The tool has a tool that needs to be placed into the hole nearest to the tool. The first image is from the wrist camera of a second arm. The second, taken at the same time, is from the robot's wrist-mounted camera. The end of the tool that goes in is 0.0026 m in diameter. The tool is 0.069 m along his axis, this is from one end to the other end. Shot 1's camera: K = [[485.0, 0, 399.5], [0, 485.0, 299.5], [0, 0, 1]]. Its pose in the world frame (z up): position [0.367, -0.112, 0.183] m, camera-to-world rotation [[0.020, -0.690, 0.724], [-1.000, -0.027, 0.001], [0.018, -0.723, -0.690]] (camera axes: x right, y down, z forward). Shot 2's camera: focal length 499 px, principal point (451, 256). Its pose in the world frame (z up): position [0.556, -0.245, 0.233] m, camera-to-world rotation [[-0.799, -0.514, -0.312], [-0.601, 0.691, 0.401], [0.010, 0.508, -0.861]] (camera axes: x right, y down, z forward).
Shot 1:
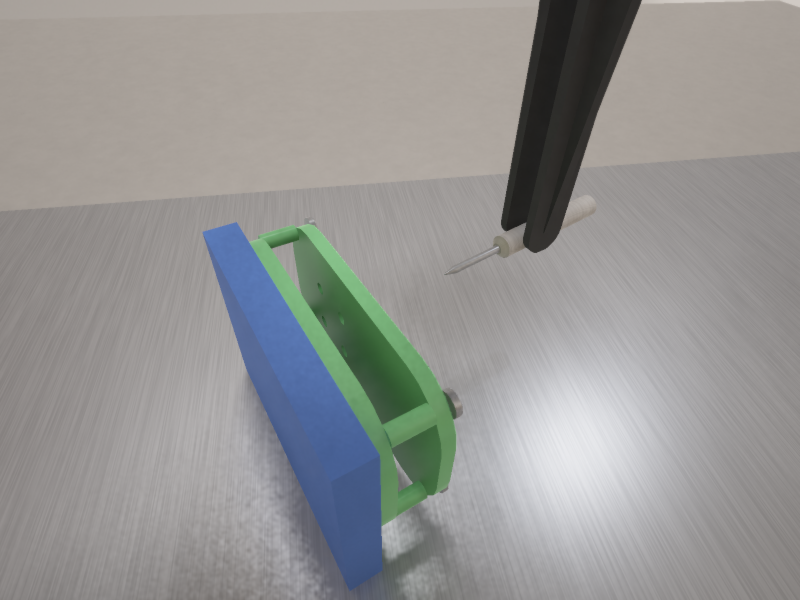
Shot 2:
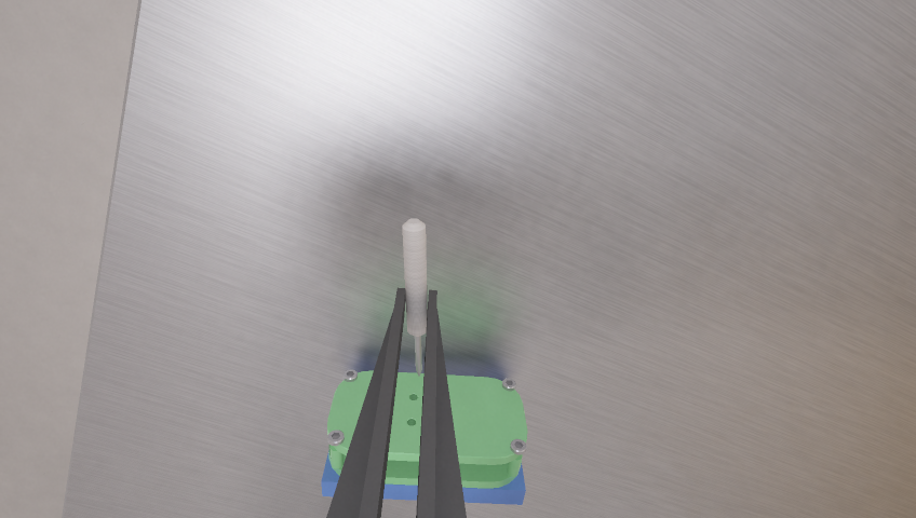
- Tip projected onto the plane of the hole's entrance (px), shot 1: (357, 308)
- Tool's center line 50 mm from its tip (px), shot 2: (415, 270)
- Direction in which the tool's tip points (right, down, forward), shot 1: [-0.82, 0.40, -0.42]
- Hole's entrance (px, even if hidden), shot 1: (354, 312)
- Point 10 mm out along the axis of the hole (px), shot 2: (412, 405)
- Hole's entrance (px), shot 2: (411, 421)
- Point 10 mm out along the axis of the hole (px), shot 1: (384, 300)
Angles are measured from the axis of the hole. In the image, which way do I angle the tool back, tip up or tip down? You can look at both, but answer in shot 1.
Tip up
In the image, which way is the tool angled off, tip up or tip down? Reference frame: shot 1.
Tip down
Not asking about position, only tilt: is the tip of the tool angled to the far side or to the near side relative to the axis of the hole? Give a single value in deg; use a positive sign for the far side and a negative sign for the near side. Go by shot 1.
-2
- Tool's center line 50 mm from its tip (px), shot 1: (555, 220)
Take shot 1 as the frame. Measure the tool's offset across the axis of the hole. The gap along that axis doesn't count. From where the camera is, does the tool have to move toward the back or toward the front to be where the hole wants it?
back
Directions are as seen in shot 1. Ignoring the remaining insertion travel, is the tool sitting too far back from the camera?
No.
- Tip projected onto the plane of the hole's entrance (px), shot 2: (415, 428)
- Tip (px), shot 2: (419, 376)
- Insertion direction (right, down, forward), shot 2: [-0.09, 0.86, 0.51]
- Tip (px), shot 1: (444, 274)
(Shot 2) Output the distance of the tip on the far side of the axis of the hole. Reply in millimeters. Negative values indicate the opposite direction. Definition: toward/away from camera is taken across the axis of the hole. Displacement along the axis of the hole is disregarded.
-3.2
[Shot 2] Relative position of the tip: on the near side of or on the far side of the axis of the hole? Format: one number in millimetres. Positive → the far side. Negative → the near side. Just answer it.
-3.2
